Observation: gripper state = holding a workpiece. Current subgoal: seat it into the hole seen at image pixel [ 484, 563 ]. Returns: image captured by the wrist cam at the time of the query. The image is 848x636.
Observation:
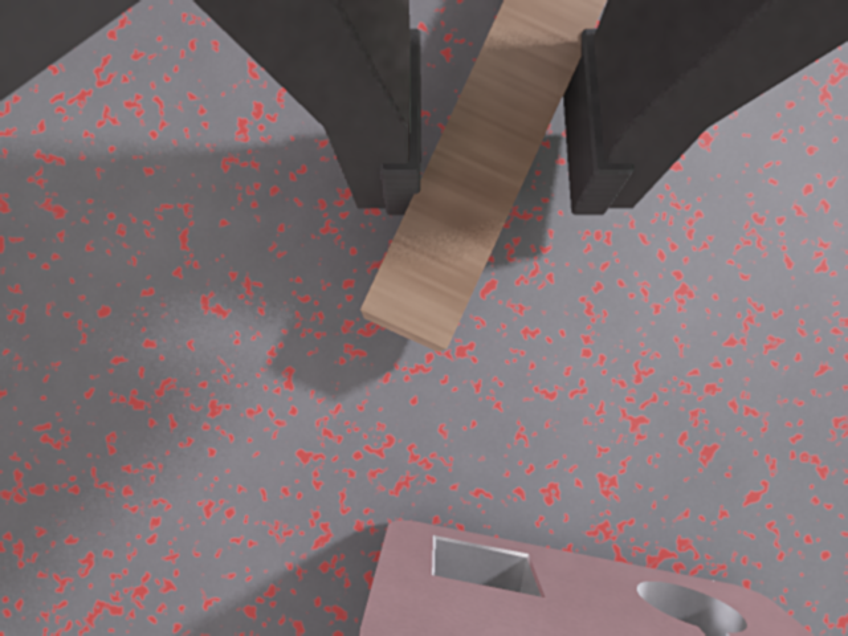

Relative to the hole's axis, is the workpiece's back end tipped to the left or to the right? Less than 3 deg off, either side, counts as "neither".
right
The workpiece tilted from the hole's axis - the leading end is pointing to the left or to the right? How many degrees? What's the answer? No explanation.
14.0 deg left
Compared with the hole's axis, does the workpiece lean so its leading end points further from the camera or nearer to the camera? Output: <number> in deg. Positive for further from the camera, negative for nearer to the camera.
-2.4
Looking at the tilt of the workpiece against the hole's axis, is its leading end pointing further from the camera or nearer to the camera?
nearer
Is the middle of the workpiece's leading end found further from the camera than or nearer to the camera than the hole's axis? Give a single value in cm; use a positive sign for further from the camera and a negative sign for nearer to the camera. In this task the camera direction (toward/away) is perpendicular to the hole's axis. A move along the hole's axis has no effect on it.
-0.19
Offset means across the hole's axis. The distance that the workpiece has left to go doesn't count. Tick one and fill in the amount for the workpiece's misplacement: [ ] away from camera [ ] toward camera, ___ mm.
Toward camera, 1.9 mm
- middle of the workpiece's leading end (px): x=402, y=335
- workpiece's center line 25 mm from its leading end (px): x=461, y=207
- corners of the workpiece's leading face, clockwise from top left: x=364, y=318, x=370, y=320, x=435, y=350, x=438, y=352
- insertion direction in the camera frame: [-0.18, 0.98, -0.01]
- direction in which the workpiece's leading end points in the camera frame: [-0.42, 0.91, -0.03]
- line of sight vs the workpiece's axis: 89.6 deg
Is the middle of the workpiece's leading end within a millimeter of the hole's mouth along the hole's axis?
no
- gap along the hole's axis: 3.69 cm
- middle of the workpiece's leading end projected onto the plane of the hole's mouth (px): x=363, y=541
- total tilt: 14.2 deg
